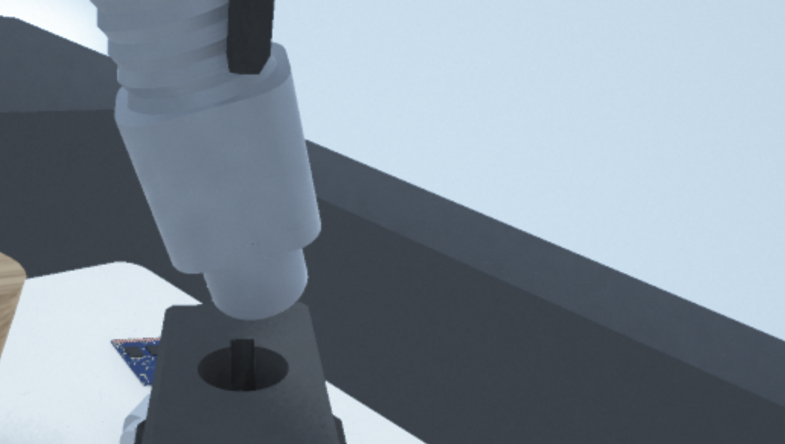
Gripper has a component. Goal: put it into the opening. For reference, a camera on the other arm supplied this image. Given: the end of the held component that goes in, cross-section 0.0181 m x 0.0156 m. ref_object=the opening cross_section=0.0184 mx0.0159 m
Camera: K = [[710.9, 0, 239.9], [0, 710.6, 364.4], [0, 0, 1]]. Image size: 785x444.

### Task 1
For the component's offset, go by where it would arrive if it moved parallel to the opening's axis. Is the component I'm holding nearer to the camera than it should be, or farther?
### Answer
It's nearer than it should be.
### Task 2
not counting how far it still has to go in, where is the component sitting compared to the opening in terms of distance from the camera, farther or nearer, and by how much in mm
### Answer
nearer, 2.6 mm
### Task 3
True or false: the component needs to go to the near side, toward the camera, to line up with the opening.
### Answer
False
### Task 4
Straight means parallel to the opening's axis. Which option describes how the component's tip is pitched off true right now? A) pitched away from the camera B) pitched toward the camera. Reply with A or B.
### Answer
A
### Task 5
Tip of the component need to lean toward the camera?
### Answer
Yes
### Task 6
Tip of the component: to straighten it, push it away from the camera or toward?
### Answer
Toward
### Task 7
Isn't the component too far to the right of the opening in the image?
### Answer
Yes
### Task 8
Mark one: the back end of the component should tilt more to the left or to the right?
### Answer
right
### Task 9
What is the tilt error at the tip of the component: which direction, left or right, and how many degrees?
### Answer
Right, 12°
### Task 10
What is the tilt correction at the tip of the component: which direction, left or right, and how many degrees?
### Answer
Left, 12°
